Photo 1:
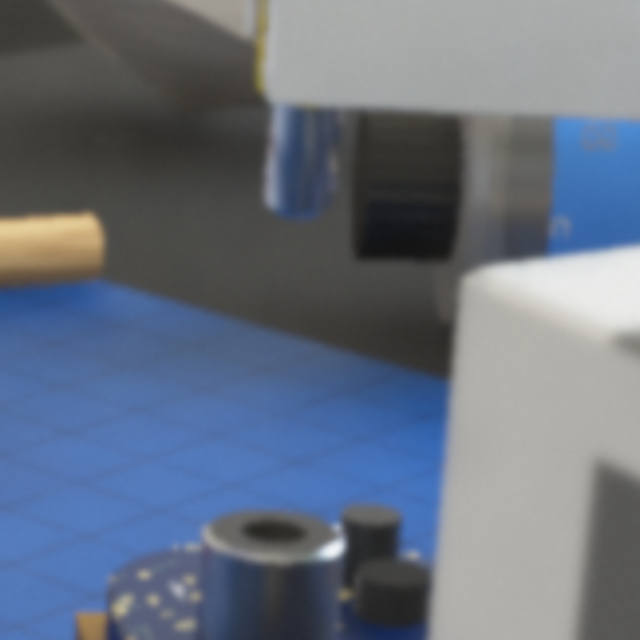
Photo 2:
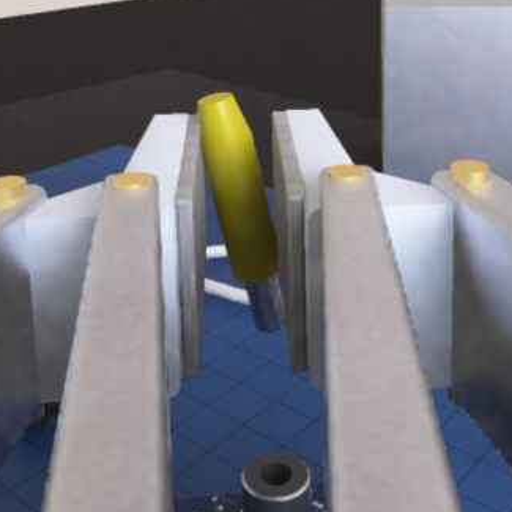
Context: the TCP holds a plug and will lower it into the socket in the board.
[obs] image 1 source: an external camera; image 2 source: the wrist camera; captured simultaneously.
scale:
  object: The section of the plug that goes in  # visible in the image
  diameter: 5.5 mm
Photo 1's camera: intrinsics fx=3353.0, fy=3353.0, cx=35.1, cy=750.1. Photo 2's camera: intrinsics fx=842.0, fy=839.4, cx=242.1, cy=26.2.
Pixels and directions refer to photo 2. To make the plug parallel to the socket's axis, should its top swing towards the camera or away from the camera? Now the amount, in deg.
1.3° away
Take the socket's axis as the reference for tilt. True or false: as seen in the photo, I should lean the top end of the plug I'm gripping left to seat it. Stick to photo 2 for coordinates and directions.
False
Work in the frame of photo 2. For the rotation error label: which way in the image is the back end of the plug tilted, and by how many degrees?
Left, 11.4°
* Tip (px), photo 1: (297, 208)
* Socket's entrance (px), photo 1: (273, 532)
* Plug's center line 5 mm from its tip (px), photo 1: (302, 152)
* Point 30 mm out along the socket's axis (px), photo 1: (297, 188)
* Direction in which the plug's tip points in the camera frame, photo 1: [-0.05, 0.81, 0.58]
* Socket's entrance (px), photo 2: (275, 474)
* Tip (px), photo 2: (272, 326)
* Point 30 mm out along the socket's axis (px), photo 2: (271, 317)
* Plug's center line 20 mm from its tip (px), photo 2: (245, 219)
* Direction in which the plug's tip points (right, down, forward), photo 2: [0.23, 0.95, 0.19]
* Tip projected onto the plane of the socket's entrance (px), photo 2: (276, 474)
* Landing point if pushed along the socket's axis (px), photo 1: (274, 532)
